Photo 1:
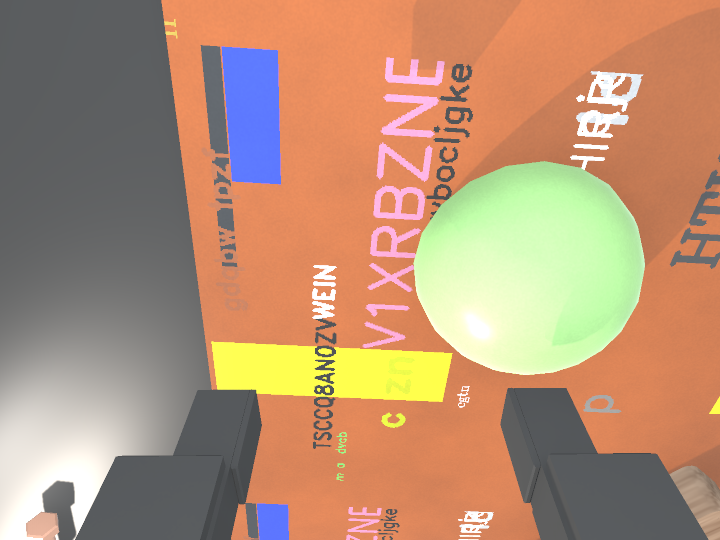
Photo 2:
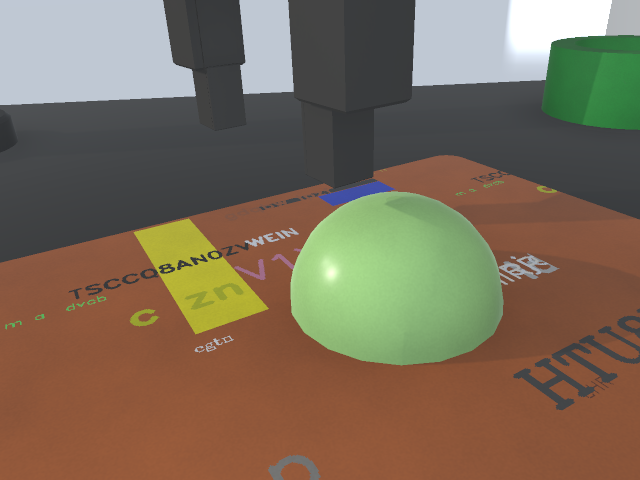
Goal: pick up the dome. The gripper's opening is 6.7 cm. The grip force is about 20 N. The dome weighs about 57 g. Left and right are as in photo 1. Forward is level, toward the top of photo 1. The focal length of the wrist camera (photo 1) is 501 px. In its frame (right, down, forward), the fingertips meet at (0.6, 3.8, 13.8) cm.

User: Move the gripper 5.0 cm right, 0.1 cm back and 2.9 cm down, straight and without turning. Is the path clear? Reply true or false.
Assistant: false
